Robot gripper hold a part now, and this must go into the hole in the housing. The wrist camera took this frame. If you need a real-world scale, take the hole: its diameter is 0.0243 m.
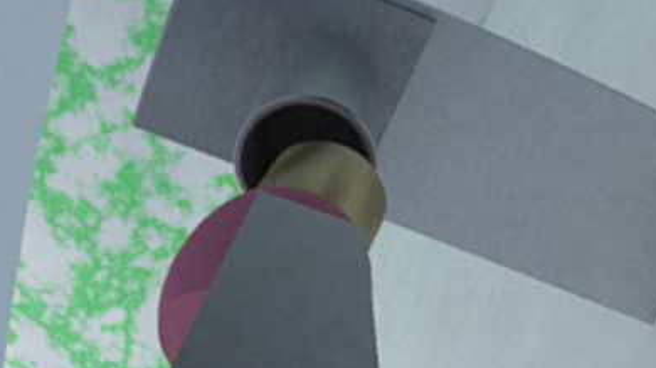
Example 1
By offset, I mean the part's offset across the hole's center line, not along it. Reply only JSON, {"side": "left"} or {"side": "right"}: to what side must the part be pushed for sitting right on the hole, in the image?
{"side": "left"}
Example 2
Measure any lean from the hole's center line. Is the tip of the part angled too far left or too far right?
Too far right
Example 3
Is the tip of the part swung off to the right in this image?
Yes.
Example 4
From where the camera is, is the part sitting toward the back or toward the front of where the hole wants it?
back
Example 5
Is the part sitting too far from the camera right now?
Yes
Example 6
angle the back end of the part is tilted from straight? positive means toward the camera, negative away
-14°
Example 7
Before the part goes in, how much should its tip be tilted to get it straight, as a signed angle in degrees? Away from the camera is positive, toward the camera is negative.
+14°
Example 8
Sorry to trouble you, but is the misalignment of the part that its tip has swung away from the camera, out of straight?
No
